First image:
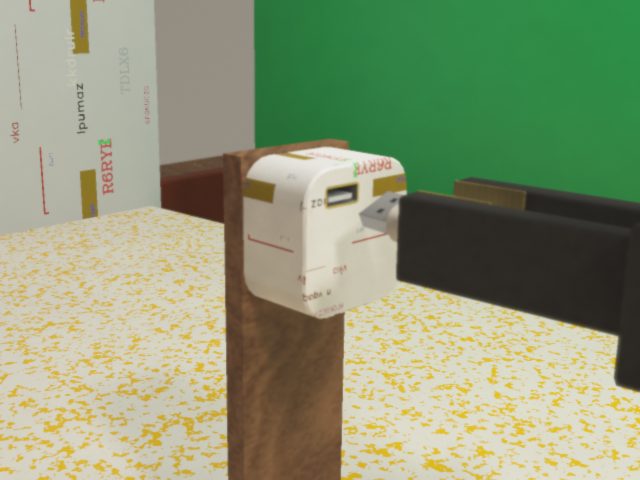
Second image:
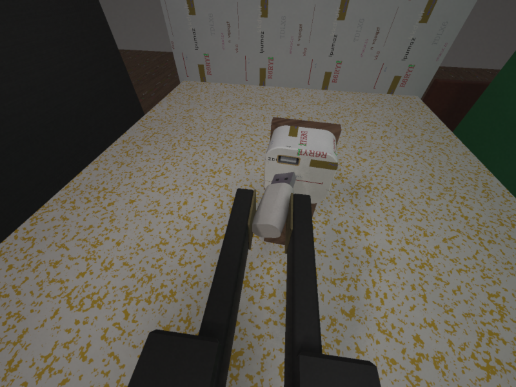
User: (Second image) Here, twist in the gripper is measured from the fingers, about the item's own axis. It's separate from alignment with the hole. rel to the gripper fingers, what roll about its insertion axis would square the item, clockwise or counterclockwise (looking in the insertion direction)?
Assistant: clockwise
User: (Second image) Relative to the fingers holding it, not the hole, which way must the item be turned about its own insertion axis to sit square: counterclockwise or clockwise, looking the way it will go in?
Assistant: Clockwise
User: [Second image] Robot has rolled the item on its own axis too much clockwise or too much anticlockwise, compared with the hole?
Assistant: anticlockwise
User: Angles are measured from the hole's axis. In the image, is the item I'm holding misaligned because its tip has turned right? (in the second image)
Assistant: Yes
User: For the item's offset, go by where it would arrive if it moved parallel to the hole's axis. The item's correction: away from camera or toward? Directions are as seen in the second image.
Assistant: Toward the camera.
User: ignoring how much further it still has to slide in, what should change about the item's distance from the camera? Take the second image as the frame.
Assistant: make it closer
